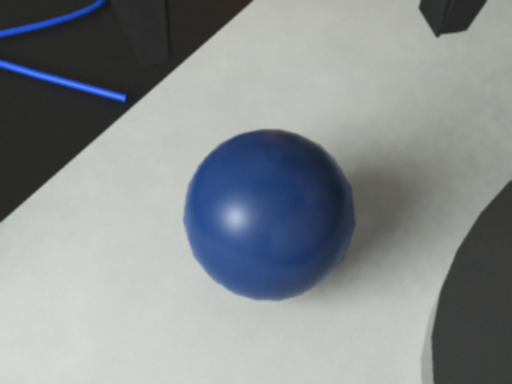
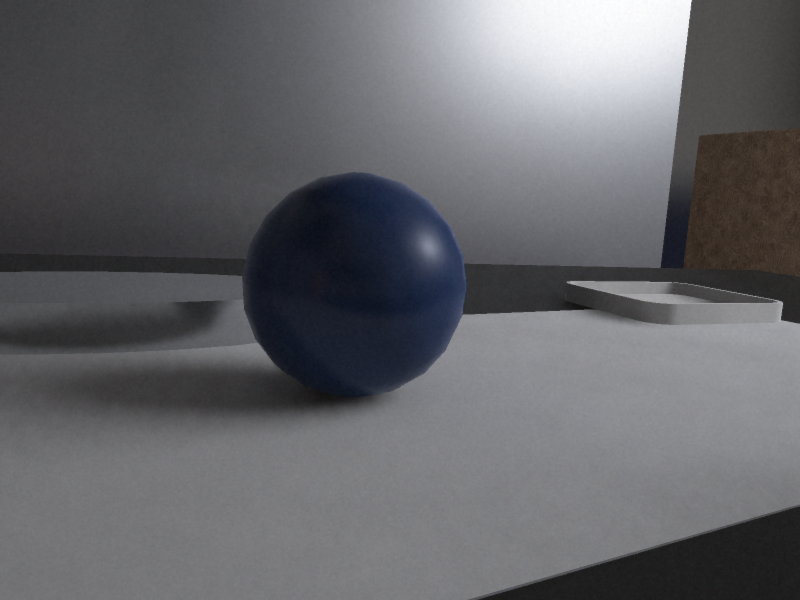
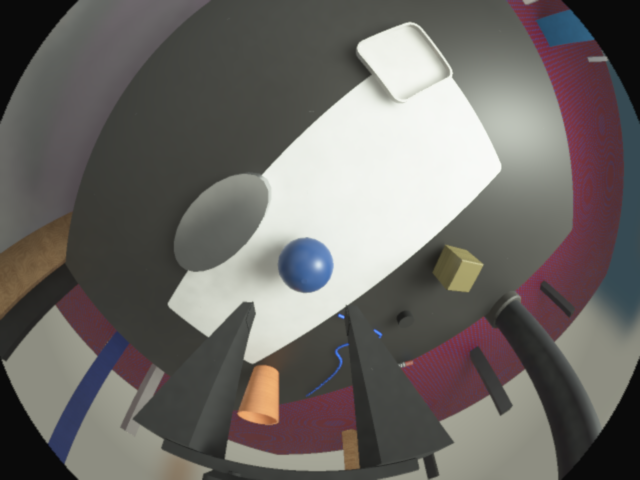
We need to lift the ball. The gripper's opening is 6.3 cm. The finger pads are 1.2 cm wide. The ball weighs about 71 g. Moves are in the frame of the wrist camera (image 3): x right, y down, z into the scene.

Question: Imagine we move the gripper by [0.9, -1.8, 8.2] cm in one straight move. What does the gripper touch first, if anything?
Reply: The ball

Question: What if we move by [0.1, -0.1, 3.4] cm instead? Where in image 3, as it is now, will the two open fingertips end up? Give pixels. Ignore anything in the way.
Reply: [267, 294] and [340, 296]

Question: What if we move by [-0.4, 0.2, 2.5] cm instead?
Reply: [259, 299] and [336, 302]
